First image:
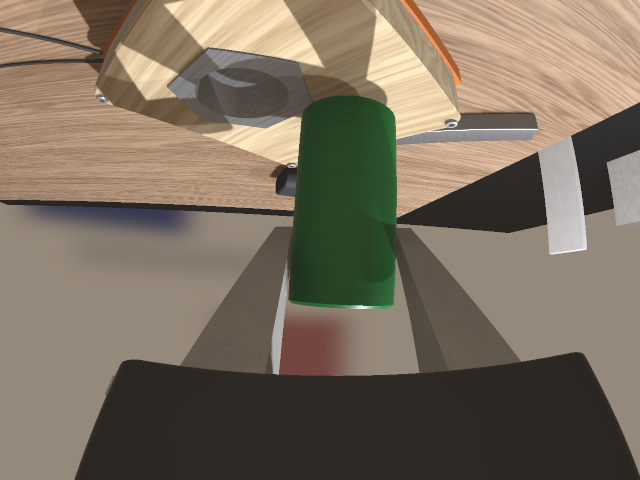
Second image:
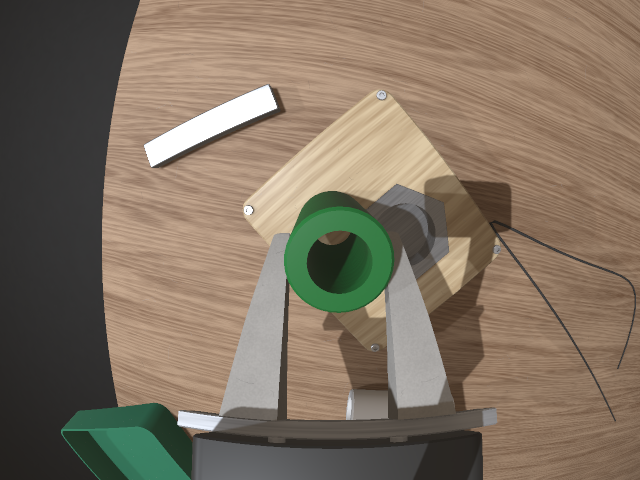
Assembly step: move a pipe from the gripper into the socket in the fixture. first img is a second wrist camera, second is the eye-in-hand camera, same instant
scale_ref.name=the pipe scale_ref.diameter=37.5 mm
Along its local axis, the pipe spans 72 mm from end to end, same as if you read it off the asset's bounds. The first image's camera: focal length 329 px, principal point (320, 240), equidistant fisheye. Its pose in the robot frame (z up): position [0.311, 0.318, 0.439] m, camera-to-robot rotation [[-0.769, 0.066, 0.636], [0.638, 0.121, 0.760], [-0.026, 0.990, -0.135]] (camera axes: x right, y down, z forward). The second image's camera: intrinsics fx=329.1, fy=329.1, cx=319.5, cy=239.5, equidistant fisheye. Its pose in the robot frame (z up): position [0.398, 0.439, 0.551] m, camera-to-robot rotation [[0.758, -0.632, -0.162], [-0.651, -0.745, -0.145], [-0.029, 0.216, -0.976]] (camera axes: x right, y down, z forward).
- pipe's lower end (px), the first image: (348, 120)
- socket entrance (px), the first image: (241, 96)
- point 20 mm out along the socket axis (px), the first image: (235, 140)
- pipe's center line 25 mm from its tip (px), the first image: (346, 178)
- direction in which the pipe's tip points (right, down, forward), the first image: [0.06, -0.99, 0.14]
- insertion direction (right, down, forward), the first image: [0.03, -0.99, 0.14]
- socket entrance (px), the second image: (404, 235)
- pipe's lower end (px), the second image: (331, 225)
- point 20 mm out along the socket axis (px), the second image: (413, 243)
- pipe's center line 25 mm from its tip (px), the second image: (333, 234)
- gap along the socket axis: 7 mm
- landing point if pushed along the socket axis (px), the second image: (331, 223)
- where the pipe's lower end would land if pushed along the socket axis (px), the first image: (348, 106)
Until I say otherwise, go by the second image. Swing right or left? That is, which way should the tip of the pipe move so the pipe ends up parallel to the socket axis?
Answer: right
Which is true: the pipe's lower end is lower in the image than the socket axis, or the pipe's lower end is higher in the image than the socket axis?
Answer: higher
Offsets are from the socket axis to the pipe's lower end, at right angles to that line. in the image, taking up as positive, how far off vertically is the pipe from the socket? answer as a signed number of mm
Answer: +7 mm
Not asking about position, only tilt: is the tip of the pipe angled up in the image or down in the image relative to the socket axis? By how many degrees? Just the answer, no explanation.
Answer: 0°
